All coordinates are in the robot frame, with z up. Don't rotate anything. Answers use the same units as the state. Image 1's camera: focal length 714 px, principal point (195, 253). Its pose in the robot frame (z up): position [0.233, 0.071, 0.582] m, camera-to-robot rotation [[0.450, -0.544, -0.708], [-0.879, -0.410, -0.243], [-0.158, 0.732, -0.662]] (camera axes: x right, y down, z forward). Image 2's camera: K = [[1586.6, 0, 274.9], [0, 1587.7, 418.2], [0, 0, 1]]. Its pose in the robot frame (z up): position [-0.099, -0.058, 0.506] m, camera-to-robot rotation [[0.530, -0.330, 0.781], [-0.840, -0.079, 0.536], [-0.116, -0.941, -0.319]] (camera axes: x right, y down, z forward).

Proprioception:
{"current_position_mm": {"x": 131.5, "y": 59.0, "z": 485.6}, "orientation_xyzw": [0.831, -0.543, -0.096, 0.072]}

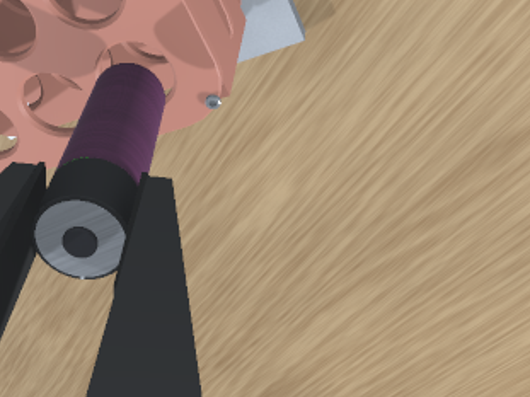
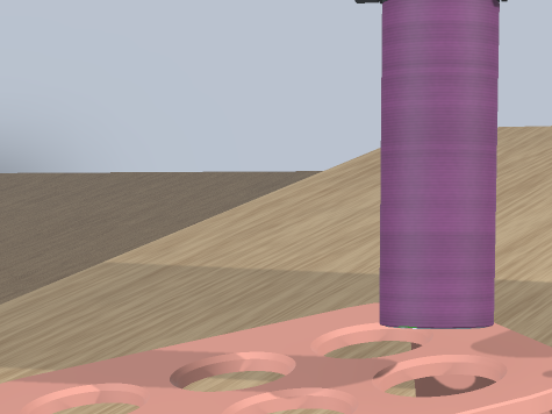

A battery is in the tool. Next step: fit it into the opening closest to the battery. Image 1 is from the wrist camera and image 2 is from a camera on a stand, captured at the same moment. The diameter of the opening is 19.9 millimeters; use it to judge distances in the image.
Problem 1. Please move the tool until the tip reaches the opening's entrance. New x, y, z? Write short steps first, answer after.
Now at {"x": 131.5, "y": 59.0, "z": 485.6}
Move by {"x": 0.1, "y": 0.3, "z": -8.3}
x: 131.5 + 0.1 = 131.6
y: 59.0 + 0.3 = 59.3
z: 485.6 - 8.3 = 477.3
Answer: {"x": 131.6, "y": 59.3, "z": 477.3}

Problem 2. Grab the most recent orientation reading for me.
[0.831, -0.543, -0.096, 0.072]
